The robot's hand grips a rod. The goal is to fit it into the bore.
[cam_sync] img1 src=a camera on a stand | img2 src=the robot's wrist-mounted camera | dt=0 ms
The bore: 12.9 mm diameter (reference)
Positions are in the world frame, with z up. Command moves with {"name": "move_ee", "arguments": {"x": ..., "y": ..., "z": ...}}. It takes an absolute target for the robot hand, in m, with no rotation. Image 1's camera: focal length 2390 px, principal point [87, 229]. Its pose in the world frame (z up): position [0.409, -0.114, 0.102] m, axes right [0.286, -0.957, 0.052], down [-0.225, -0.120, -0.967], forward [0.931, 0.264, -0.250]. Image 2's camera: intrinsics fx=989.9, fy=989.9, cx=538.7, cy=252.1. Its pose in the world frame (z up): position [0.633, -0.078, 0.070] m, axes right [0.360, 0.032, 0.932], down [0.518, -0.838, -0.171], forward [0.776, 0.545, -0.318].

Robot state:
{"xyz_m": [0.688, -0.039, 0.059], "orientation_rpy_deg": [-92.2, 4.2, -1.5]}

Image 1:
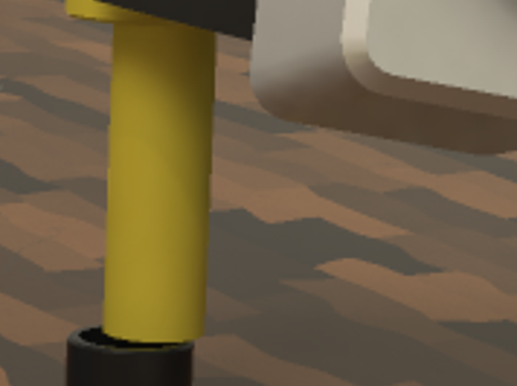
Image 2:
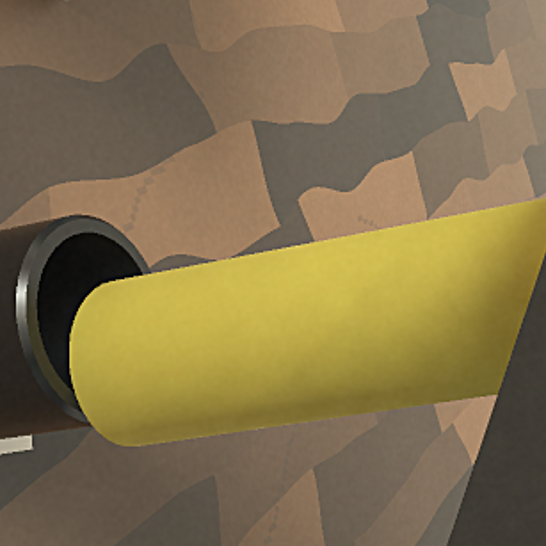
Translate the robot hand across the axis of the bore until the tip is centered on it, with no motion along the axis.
{"name": "move_ee", "arguments": {"x": 0.684, "y": -0.037, "z": 0.059}}
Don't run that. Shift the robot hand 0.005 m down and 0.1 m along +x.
{"name": "move_ee", "arguments": {"x": 0.788, "y": -0.039, "z": 0.054}}
